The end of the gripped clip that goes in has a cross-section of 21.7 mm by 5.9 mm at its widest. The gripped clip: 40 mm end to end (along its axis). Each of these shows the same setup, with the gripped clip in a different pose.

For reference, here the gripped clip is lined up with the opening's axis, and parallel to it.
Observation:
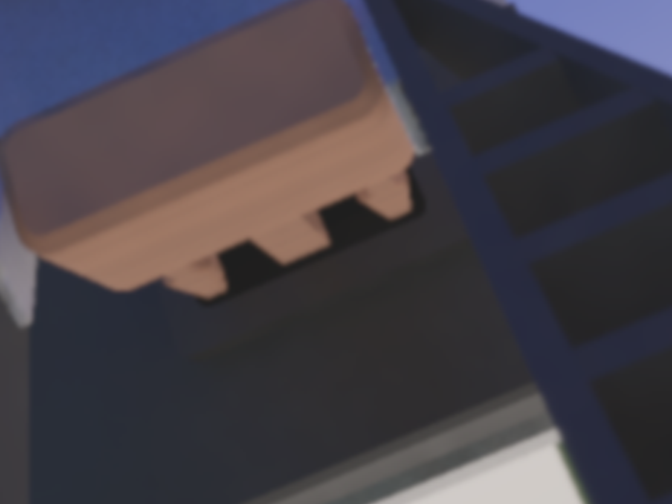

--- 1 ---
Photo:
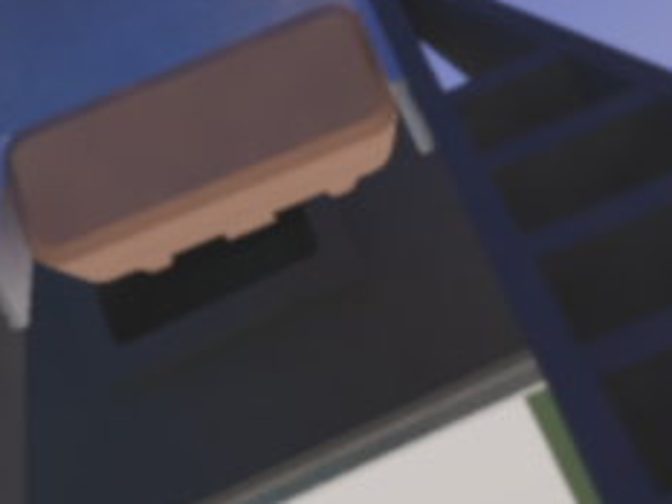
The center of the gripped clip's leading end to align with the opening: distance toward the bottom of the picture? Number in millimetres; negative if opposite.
+4.4
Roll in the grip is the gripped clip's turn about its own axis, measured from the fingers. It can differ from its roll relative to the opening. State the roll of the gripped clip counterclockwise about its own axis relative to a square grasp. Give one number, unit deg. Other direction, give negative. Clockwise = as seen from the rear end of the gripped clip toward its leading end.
0
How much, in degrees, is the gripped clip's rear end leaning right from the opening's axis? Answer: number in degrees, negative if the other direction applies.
+7
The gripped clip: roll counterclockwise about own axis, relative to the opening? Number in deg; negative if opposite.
-2
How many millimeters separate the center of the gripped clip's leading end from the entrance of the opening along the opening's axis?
Unclear from nearly end-on: probably 7 to 23 mm. A side view would help.

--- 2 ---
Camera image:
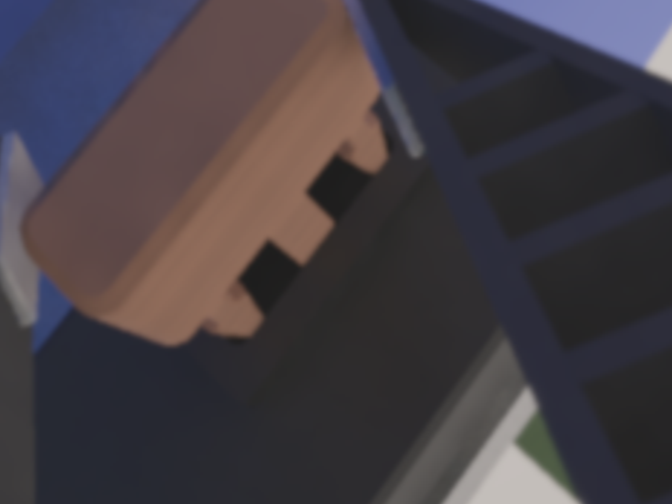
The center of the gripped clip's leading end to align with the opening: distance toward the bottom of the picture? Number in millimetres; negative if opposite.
-0.2
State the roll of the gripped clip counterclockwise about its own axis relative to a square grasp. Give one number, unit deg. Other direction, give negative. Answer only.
+28
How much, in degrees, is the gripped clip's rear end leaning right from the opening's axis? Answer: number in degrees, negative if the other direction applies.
0
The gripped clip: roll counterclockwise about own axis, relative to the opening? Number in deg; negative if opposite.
0
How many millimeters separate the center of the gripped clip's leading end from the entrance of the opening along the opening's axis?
Unclear from nearly end-on: probably 0 to 8 mm. A side view would help.

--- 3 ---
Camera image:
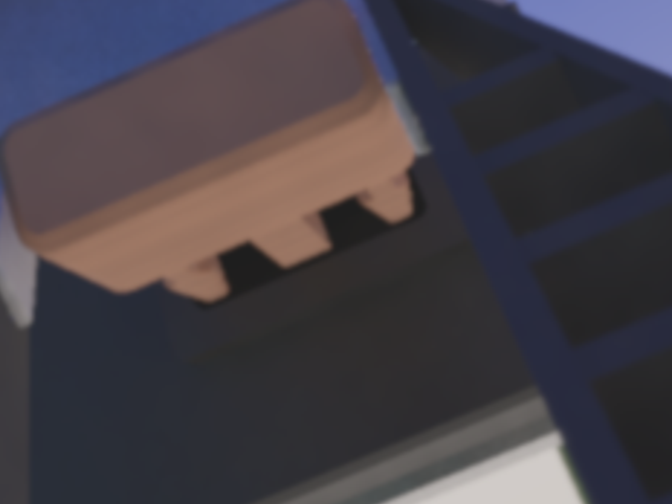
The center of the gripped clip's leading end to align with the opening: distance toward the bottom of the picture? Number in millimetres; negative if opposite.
0.0
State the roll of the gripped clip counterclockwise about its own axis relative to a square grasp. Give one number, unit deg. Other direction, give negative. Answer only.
0
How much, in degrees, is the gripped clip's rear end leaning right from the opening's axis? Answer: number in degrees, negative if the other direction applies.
0
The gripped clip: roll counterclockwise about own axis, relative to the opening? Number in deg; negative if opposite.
0
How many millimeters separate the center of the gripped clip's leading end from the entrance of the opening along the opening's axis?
Unclear from nearly end-on: probably 0 to 9 mm. A side view would help.

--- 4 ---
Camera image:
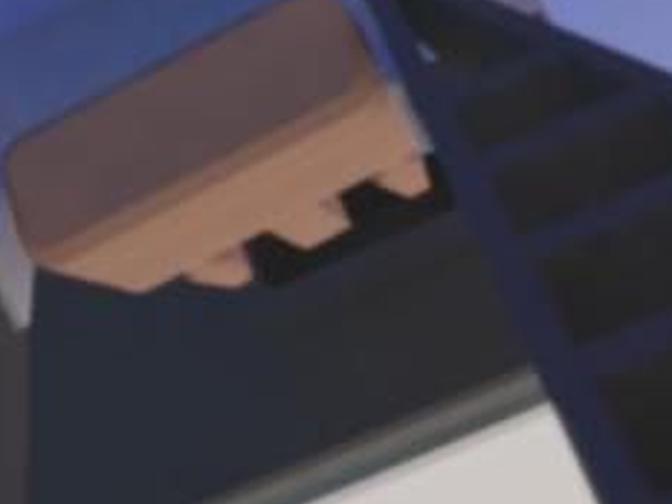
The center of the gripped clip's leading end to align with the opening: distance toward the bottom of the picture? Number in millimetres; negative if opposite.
-1.8
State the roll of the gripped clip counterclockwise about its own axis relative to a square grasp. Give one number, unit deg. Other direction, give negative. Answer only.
+3
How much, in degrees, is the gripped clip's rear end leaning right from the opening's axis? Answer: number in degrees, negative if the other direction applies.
0
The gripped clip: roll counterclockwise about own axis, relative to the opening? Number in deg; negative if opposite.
+3
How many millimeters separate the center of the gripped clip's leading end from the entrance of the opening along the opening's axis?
Unclear from nearly end-on: probably 14 to 30 mm. A side view would help.

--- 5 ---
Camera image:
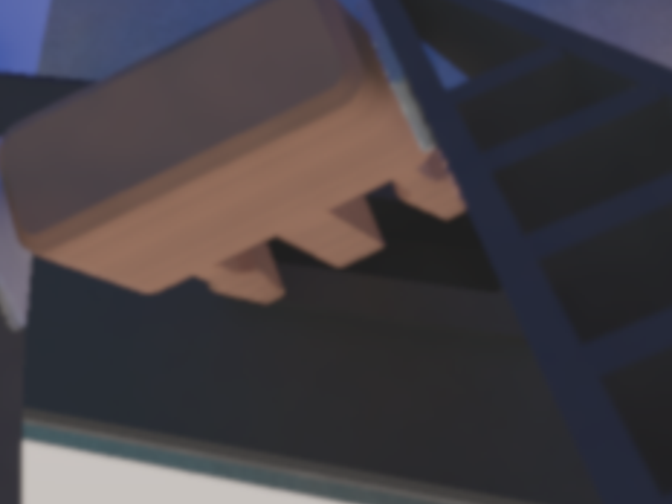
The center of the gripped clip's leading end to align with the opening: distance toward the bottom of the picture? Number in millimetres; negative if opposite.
+0.8
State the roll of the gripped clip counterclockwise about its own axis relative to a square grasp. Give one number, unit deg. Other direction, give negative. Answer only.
0
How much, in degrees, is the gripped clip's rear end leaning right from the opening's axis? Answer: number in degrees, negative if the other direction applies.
-9
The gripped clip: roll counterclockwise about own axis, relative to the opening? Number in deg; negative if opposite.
+29
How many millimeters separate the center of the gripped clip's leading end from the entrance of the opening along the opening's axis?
Unclear from nearly end-on: probably 0 to 9 mm. A side view would help.

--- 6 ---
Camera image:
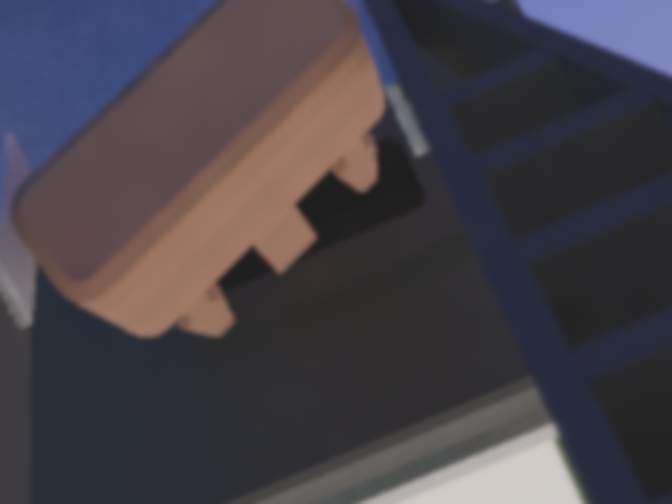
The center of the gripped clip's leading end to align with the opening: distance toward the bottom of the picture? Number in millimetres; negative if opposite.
-1.1
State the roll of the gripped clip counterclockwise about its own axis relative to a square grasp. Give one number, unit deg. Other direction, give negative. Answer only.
+21
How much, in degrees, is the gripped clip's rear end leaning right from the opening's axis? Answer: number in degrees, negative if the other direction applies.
+3
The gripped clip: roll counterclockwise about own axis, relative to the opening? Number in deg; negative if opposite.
+21
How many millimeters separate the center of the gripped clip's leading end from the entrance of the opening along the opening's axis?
Unclear from nearly end-on: probably 0 to 9 mm. A side view would help.

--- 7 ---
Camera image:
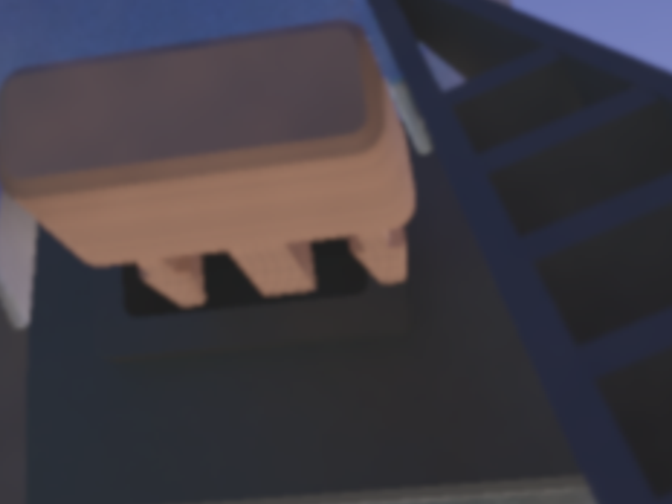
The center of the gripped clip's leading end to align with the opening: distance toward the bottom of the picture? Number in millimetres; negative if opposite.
+0.1
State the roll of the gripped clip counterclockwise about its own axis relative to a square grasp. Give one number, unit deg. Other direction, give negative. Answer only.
-15
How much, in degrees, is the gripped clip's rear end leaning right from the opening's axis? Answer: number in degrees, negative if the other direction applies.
+1
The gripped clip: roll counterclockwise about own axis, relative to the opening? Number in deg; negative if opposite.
+1
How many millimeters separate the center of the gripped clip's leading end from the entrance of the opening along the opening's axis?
Unclear from nearly end-on: probably 0 to 11 mm. A side view would help.
